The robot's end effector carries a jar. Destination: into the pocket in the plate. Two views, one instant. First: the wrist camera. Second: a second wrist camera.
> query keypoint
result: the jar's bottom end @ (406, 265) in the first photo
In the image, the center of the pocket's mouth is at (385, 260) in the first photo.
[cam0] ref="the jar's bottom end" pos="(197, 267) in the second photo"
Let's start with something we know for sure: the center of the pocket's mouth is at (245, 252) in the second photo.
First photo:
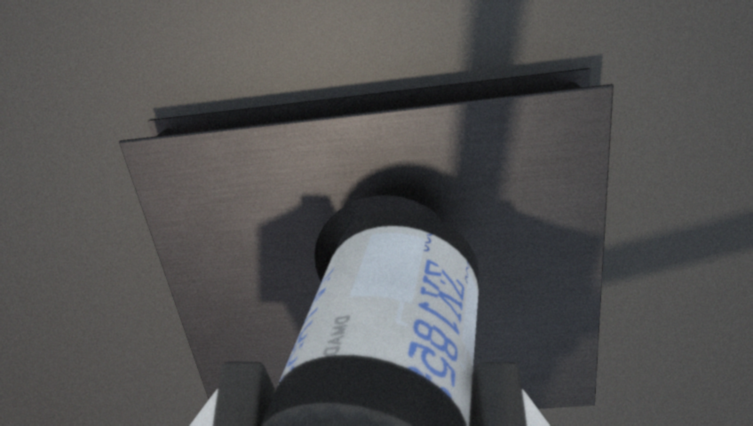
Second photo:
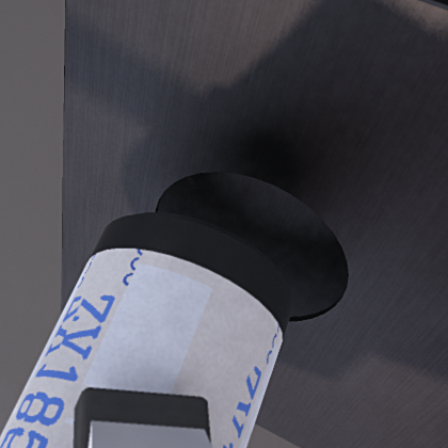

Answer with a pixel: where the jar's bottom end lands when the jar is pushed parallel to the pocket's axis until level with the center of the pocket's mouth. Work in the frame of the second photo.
(225, 219)
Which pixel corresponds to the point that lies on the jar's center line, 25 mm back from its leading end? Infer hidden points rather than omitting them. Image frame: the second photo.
(149, 381)
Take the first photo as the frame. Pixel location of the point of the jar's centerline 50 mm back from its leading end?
(369, 420)
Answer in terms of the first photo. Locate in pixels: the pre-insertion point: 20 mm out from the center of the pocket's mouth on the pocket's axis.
(383, 299)
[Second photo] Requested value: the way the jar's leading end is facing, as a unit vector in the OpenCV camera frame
[0.40, -0.82, 0.41]
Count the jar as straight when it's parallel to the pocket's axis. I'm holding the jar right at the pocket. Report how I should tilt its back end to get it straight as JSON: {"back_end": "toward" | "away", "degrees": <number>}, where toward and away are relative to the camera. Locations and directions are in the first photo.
{"back_end": "toward", "degrees": 7.5}
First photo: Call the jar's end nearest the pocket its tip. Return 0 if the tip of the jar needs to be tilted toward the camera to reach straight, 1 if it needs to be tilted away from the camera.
1
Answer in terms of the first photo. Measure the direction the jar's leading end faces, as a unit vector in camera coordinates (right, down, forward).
[0.20, -0.55, 0.81]
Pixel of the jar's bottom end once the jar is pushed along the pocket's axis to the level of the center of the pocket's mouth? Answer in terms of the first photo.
(406, 240)
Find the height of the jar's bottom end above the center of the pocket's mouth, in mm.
14.0 mm
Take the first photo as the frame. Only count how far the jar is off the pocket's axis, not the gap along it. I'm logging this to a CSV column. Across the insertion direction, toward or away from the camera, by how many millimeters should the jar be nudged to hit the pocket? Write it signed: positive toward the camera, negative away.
-7.0
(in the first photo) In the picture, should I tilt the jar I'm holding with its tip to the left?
Yes
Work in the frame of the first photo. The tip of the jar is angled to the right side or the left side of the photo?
It is angled to the right side.
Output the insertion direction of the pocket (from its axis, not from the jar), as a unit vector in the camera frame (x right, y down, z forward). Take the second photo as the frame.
[0.49, -0.69, 0.54]
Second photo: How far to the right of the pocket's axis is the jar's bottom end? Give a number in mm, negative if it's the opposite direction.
-6.9
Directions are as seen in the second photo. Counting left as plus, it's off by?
6.9 mm
